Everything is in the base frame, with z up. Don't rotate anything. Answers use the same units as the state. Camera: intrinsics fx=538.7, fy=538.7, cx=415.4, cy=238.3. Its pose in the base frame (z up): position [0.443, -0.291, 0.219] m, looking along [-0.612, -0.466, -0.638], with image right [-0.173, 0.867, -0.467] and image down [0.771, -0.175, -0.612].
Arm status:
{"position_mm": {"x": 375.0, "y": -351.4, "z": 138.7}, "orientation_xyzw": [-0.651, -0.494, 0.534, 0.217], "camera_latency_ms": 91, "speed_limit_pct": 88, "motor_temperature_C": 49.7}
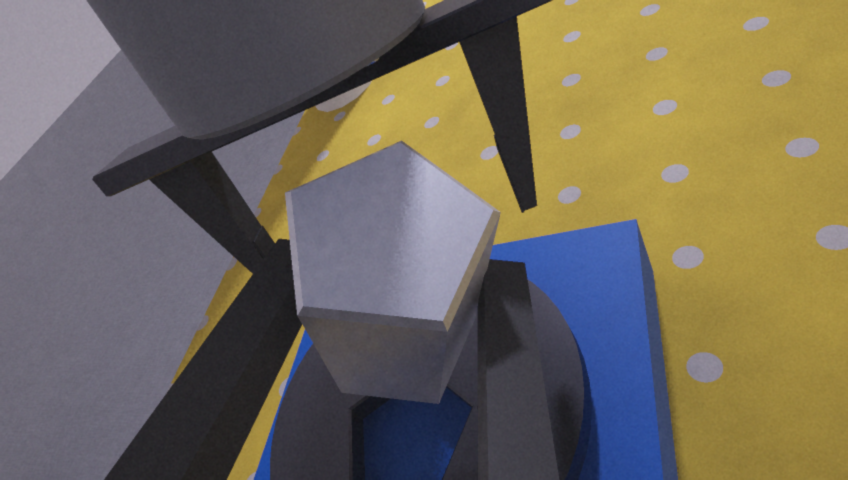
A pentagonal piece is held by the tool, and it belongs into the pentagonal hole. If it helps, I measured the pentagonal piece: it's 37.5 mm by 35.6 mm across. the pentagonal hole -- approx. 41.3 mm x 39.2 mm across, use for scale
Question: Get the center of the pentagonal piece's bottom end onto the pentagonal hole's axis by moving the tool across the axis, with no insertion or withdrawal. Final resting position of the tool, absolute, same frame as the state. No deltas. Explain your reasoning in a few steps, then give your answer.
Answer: Now at {"x": 375.0, "y": -351.4, "z": 138.7}
Move by {"x": 11.9, "y": -13.6, "z": 0.0}
x: 375.0 + 11.9 = 386.9
y: -351.4 - 13.6 = -365.0
z: 138.7 + 0.0 = 138.7
Final answer: {"x": 386.9, "y": -365.0, "z": 138.7}
